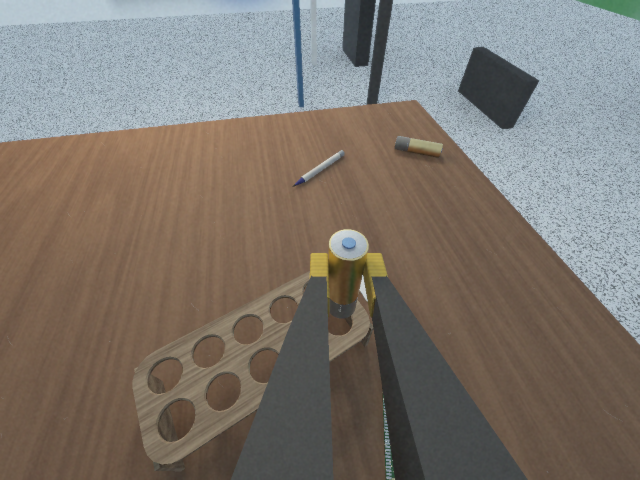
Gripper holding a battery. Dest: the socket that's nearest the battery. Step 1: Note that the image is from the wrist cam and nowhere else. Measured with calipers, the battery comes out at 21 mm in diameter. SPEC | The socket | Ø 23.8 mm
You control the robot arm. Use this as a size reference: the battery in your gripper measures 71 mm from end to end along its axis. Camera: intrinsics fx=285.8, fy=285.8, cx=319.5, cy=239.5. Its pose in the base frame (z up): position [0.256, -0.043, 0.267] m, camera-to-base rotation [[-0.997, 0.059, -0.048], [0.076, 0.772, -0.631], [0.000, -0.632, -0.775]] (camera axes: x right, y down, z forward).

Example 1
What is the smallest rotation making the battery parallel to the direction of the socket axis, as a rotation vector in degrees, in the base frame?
[0, 0, 0]

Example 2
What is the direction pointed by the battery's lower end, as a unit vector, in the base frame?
[0.00, 0.00, -1.00]

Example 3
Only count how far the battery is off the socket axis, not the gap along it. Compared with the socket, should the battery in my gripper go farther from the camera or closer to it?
It should go farther from the camera.

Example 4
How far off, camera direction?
2 mm too close to the camera.

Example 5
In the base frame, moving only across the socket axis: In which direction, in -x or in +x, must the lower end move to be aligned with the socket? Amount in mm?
0 mm

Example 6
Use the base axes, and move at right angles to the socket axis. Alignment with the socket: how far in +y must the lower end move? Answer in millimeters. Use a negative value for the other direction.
-3

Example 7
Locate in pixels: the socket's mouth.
[337, 320]

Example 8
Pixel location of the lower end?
[341, 304]

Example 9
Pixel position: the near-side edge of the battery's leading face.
[339, 318]

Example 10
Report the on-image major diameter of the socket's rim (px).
30 px

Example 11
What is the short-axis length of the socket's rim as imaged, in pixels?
28 px

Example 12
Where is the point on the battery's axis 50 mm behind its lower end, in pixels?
[346, 265]

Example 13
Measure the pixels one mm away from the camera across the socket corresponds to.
1.2

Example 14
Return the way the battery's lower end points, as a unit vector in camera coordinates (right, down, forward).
[0.00, 0.63, 0.77]

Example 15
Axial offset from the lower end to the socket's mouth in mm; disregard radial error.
34 mm

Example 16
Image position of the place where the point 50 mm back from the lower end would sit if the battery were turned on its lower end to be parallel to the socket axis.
[346, 265]

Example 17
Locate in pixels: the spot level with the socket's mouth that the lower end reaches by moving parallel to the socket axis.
[338, 323]

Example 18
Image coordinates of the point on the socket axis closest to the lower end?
[340, 301]

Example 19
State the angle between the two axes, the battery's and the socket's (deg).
0°
